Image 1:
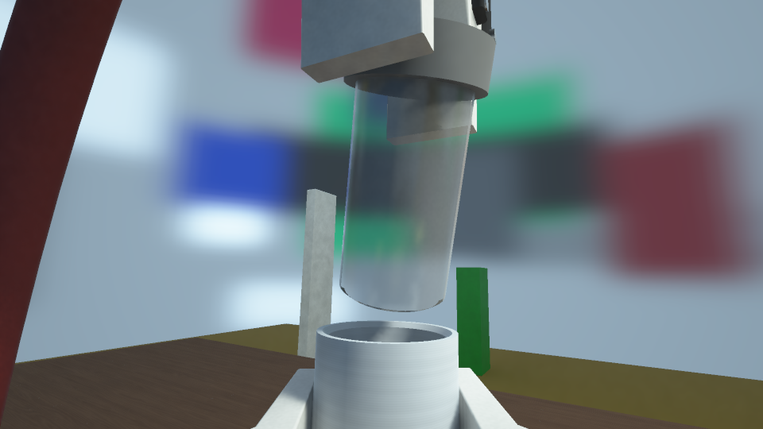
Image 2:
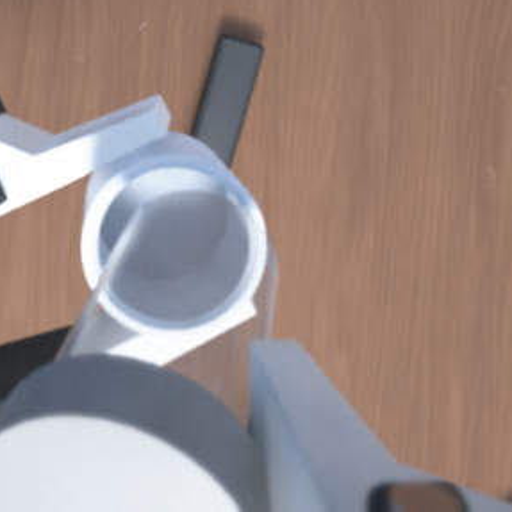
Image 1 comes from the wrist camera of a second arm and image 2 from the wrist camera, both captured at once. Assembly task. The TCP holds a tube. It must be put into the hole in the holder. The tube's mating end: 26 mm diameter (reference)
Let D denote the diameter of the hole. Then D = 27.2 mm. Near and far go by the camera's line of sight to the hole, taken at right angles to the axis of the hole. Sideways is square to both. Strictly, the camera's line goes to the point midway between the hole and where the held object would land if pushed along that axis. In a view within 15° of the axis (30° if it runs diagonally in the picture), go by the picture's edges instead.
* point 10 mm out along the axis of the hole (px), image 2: [180, 264]
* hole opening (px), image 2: [174, 246]
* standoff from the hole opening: 9.1 mm
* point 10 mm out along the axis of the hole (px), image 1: [387, 286]
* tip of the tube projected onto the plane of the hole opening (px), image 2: [191, 245]
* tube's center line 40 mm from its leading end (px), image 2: [141, 435]
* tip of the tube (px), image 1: [391, 289]
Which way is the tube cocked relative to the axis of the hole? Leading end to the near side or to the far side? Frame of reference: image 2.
near side
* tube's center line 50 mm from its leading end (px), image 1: [416, 74]
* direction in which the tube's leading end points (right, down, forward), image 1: [-0.10, 0.97, 0.20]
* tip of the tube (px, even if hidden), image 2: [198, 260]
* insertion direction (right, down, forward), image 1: [-0.02, 0.99, -0.16]
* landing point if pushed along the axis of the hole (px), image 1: [391, 328]
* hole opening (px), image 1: [387, 329]
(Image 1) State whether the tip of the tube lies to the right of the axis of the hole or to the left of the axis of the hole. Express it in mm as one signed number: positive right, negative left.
1.0
